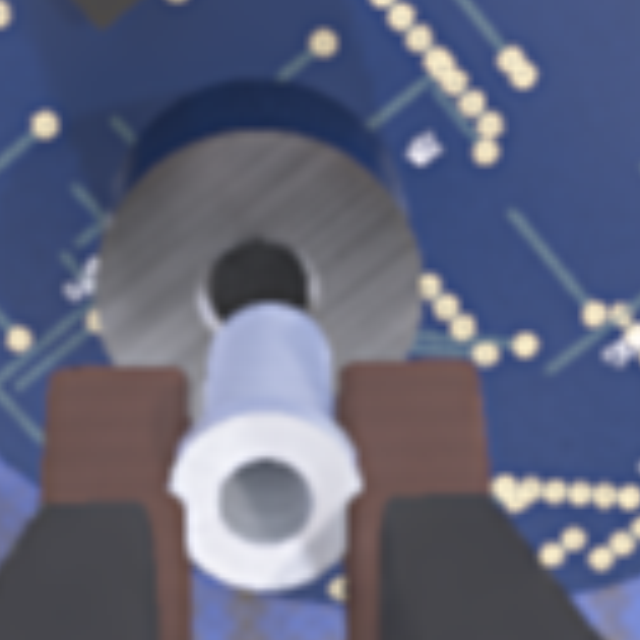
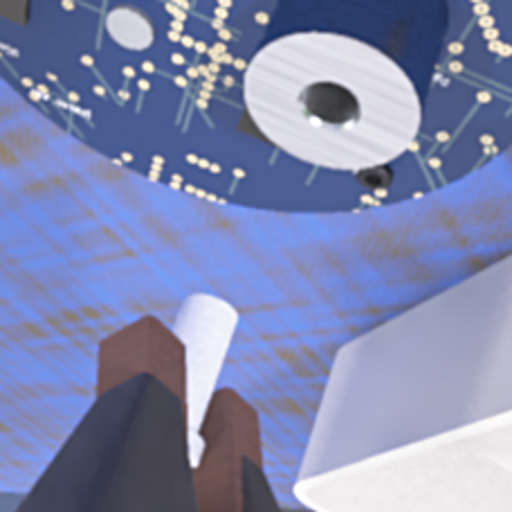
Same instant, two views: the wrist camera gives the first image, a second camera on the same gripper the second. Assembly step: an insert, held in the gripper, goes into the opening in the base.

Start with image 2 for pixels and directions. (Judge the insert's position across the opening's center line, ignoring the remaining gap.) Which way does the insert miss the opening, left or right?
left

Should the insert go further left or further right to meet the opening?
right
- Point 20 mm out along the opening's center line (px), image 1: (260, 402)
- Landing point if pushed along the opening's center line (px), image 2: (288, 115)
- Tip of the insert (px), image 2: (210, 310)
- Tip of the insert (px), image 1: (269, 362)
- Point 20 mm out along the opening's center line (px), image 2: (281, 236)
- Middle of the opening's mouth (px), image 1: (258, 292)
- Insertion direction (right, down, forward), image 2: [0.34, -0.83, 0.44]

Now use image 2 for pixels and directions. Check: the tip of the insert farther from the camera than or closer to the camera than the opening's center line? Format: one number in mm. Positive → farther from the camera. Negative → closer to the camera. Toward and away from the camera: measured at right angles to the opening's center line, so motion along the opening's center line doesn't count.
4.0

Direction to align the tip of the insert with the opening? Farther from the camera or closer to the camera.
Closer
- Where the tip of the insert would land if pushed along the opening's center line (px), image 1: (264, 205)
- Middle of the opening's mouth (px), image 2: (329, 106)
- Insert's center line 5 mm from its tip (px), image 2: (196, 349)
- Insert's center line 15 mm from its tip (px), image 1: (266, 482)
